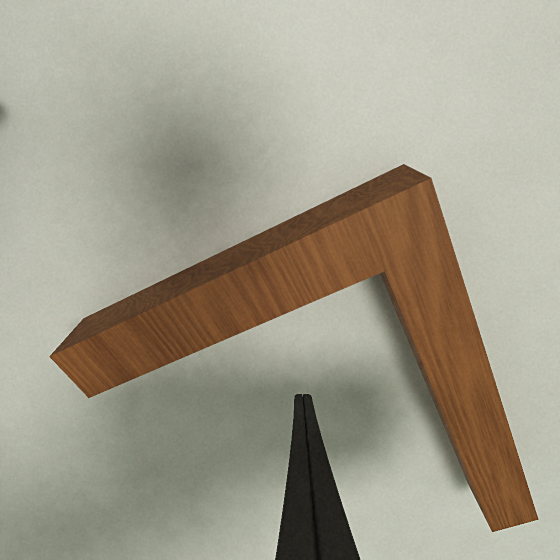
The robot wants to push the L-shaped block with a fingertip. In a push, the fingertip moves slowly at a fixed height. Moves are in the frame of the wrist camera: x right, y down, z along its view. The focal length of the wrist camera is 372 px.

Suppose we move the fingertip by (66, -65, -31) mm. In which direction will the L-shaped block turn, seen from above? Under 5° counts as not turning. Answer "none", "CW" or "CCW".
none
